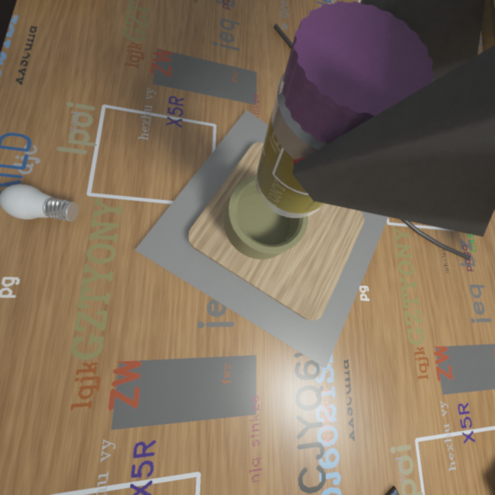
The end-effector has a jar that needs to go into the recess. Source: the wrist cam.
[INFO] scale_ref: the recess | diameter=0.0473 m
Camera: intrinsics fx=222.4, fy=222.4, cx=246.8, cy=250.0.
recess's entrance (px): [270, 212]
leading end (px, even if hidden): [291, 184]
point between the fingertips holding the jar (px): [312, 130]
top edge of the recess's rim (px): [269, 181]
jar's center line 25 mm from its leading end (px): [308, 155]
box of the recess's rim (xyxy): [237, 181, 300, 244]
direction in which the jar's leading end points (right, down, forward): [-0.10, 0.23, 0.97]
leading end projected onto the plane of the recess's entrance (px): [268, 211]

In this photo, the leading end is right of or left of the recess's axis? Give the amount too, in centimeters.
0.11 cm left

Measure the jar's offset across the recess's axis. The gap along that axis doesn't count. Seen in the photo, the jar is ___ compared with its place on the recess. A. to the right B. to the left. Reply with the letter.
B

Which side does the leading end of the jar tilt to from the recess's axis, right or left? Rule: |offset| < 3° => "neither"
right

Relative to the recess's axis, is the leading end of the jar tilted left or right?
right

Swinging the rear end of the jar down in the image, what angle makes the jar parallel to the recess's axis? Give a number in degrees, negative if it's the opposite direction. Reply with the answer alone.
+1

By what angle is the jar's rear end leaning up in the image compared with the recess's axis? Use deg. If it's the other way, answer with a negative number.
+1
